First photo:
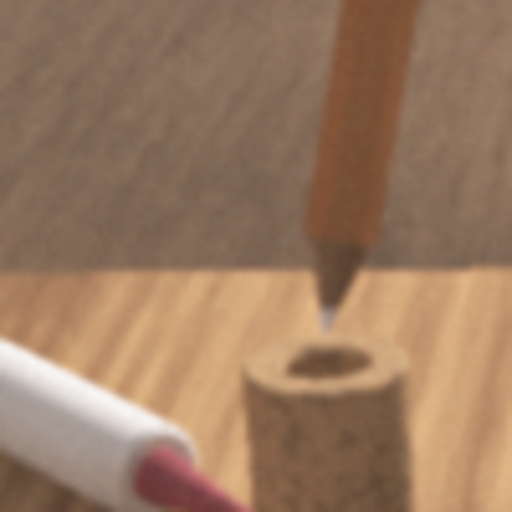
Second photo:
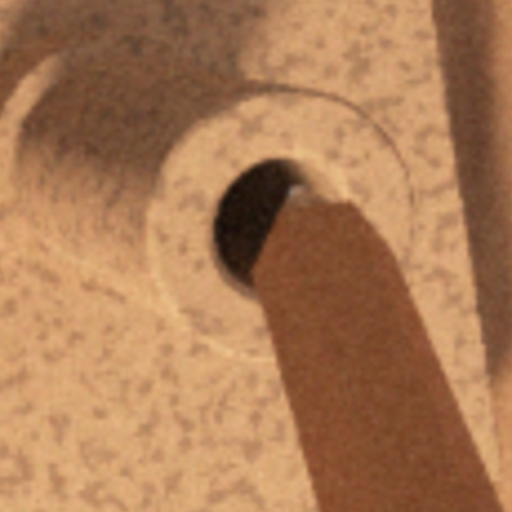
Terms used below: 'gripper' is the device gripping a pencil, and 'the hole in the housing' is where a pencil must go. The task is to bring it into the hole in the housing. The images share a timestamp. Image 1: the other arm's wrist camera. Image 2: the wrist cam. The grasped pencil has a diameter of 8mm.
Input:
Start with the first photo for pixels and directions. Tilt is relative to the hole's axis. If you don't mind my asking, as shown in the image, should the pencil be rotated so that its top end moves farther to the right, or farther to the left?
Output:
Its top end should move 13° farther to the left.
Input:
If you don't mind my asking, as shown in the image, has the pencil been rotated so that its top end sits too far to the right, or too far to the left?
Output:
Its top end sits 13° too far to the right.
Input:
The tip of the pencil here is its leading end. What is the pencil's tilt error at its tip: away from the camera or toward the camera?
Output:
The tip is off by 15° toward the camera.
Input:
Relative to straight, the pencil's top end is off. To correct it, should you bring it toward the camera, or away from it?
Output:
toward
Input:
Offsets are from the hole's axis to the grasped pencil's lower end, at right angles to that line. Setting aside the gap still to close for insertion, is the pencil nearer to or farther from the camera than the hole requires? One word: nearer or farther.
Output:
nearer
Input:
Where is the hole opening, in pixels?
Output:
(325, 362)
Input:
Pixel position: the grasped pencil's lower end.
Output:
(324, 331)
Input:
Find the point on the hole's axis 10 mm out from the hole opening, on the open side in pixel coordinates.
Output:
(319, 275)
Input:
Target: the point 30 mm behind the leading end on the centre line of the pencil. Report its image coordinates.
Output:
(372, 52)
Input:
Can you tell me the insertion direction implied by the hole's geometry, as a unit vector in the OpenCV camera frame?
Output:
[0.01, 0.93, 0.37]
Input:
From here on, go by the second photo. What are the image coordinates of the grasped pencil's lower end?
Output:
(297, 192)
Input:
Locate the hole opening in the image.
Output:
(283, 227)
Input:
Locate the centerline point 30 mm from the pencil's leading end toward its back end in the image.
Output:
(381, 430)
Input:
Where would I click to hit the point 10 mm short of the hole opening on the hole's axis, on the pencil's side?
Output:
(338, 246)
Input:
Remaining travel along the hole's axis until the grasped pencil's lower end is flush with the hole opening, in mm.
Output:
4.6 mm
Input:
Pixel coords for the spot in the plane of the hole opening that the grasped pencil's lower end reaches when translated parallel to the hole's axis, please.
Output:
(273, 185)
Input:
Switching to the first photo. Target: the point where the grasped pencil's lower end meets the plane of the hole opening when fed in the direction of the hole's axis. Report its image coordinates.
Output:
(327, 371)
